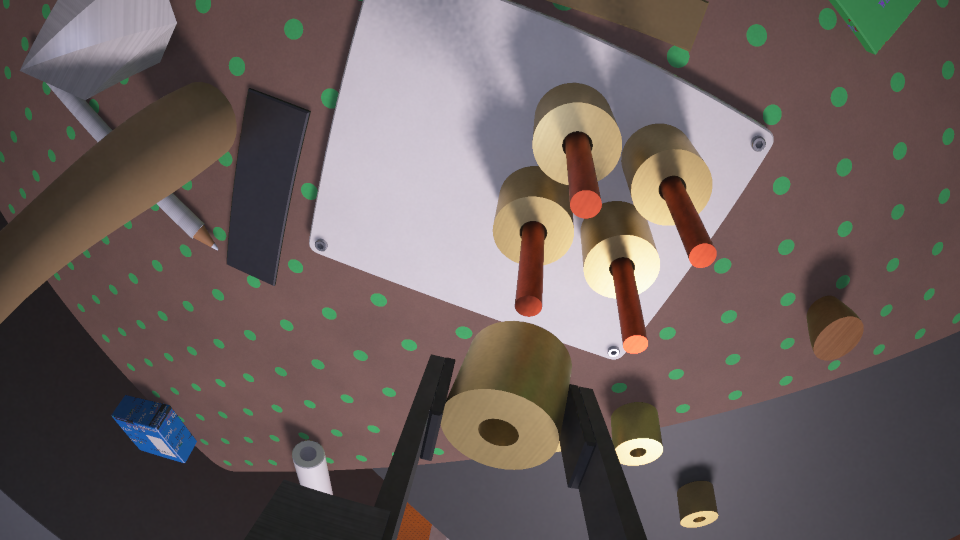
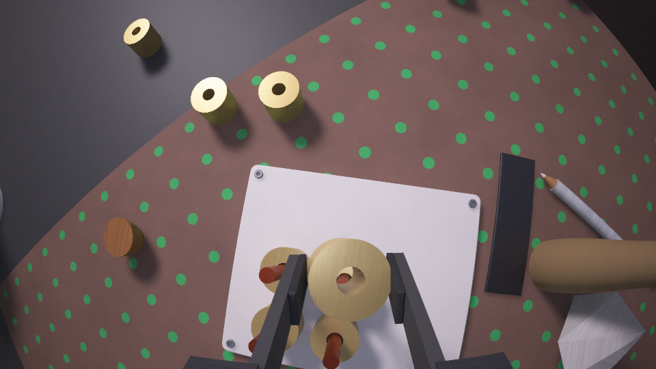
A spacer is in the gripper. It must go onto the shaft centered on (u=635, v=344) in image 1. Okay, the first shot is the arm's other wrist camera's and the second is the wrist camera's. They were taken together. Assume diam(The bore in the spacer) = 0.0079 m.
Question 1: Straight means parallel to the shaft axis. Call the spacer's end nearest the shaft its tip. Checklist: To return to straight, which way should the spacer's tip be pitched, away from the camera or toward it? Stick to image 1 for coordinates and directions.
The tip should be pitched 6° toward the camera.
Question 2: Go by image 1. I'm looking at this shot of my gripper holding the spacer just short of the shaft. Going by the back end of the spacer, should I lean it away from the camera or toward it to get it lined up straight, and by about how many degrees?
Away from the camera, 6°
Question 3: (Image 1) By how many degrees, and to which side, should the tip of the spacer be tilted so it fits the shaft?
7° to the left
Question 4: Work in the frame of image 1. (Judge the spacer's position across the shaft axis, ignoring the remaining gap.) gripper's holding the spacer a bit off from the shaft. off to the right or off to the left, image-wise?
to the left
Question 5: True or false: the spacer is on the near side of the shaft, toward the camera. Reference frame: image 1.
True
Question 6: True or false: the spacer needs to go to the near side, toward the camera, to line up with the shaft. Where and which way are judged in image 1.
False
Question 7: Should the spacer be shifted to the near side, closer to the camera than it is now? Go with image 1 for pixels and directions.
No
